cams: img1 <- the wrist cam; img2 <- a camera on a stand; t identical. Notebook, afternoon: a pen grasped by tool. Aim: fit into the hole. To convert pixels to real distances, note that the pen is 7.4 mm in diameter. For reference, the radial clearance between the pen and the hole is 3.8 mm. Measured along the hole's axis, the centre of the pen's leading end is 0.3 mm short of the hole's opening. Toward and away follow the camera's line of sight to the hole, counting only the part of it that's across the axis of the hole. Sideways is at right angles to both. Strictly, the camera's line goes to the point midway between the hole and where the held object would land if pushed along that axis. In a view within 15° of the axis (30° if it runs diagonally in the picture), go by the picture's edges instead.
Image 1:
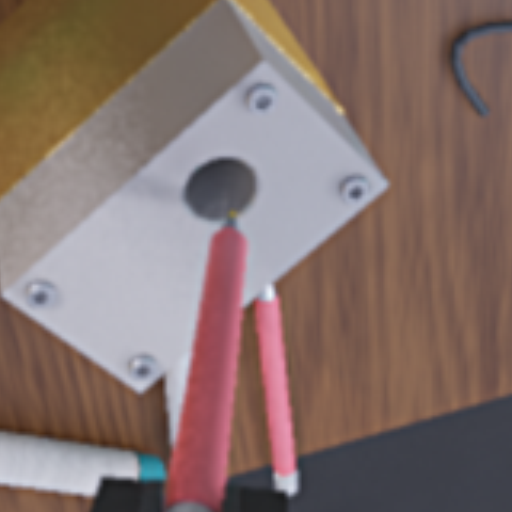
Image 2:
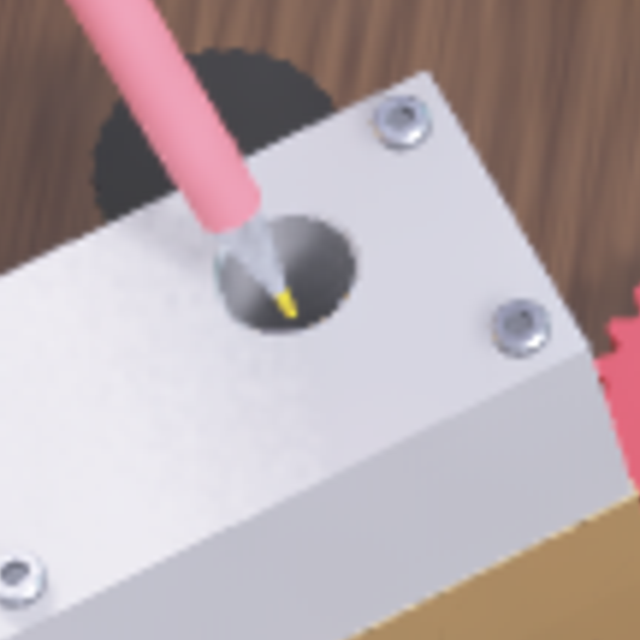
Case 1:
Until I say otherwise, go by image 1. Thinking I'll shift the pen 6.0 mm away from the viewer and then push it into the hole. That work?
Not yet. That move goes the wrong way. Tilt the pen's tail end 12 degrees to the right and 17 degrees away from the viewer, pivoting on its leading end. Move the pen 6.0 mm toward the viewer. Then push it straight in.
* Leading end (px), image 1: (233, 213)
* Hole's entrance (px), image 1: (221, 191)
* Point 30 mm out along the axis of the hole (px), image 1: (259, 279)
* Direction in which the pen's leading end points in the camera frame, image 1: [0.08, -0.40, 0.92]
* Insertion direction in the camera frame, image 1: [-0.22, -0.56, 0.80]
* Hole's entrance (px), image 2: (286, 270)
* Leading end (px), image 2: (292, 315)
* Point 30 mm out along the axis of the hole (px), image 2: (226, 116)
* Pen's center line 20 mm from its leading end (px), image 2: (215, 181)
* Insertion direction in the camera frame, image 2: [0.06, 0.48, 0.87]
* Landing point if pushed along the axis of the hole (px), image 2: (293, 316)
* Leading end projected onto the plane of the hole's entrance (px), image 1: (232, 212)
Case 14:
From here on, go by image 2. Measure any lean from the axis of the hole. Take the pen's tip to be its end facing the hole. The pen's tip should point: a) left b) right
a
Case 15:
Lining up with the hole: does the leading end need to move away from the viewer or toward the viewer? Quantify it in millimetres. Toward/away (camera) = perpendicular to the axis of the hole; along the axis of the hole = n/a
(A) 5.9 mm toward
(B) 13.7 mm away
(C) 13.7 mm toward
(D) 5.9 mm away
D
